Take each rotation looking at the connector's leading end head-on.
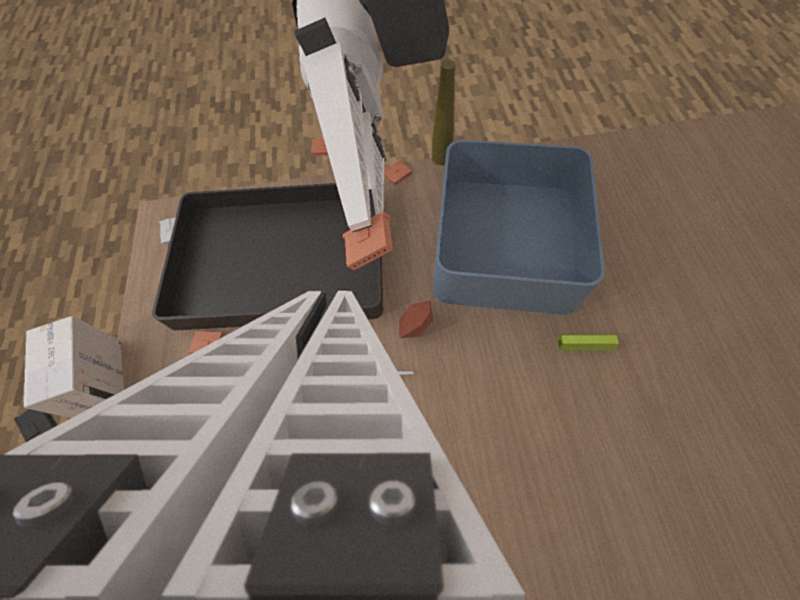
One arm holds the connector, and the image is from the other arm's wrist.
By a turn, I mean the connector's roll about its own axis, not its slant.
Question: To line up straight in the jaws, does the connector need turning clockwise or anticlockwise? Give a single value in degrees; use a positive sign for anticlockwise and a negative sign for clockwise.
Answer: -18
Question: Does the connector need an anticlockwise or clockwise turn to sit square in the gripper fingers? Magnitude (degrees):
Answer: clockwise, 18 degrees
